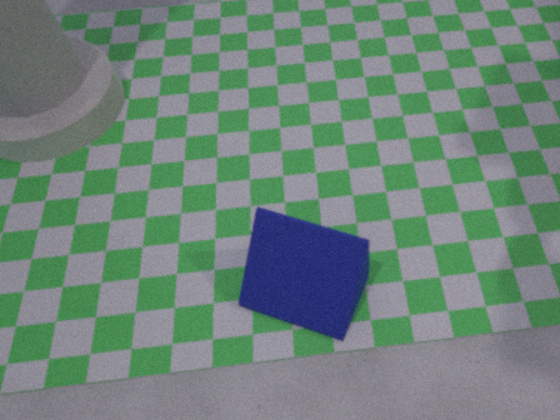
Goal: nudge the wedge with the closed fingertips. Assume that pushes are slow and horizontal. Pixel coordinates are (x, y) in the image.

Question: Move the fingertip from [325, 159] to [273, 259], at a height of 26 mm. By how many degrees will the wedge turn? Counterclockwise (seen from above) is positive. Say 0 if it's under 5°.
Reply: 41

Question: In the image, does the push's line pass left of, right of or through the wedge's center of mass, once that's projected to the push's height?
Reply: Left of it

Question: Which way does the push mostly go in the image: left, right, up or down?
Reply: down
